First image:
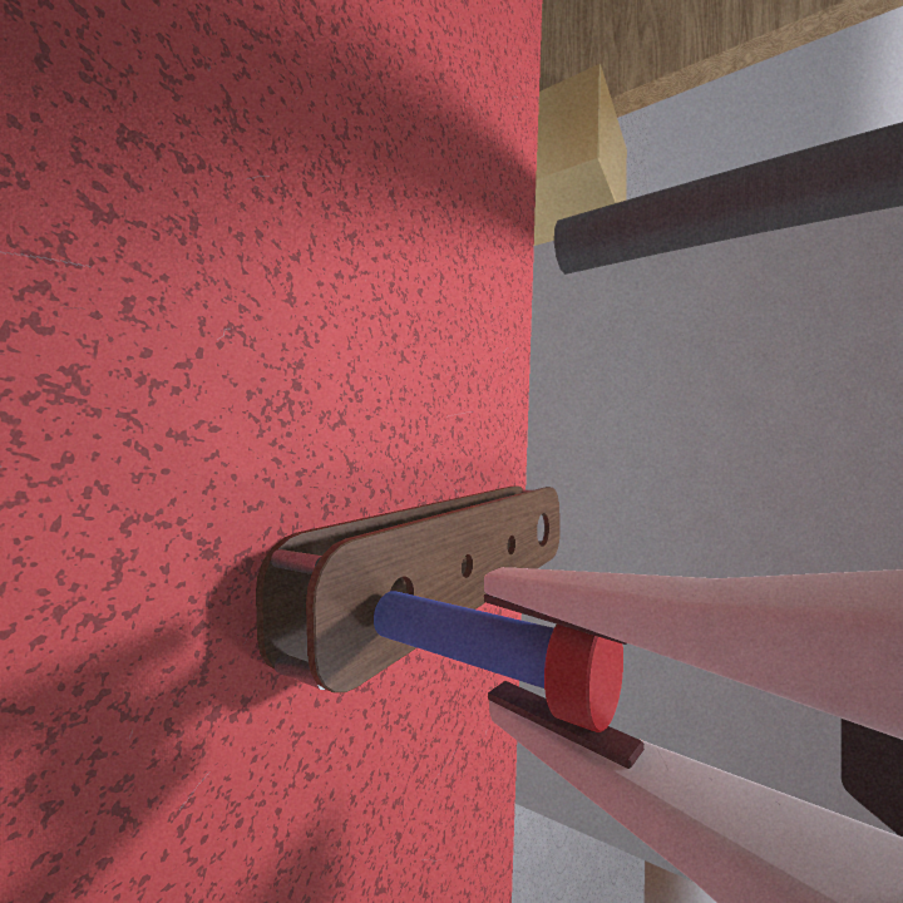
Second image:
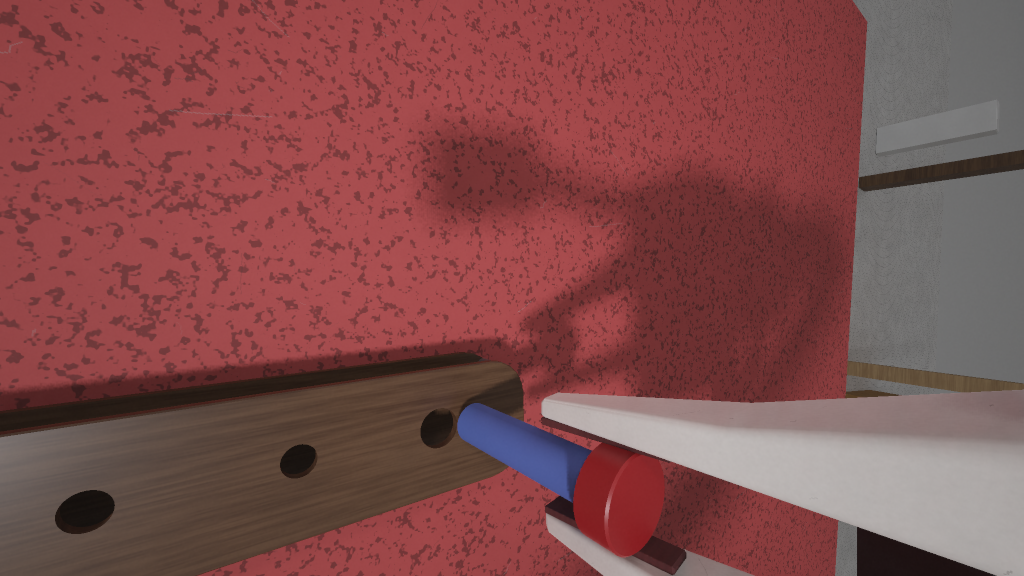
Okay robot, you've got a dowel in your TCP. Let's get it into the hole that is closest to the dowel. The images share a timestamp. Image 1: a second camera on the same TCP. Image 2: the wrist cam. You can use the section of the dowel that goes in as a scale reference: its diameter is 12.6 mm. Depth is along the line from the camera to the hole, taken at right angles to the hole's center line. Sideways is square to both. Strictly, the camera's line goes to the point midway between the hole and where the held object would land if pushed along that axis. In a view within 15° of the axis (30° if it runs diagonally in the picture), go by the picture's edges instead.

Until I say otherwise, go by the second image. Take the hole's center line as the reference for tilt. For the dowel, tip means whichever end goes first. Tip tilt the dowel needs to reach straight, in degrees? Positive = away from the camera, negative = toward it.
+4°
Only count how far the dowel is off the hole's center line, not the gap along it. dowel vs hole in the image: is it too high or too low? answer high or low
high
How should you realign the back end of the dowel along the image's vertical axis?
Tilt it down
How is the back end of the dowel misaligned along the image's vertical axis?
Tilted up
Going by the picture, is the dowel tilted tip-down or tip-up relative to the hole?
tip-down
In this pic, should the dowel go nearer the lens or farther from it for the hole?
Nearer
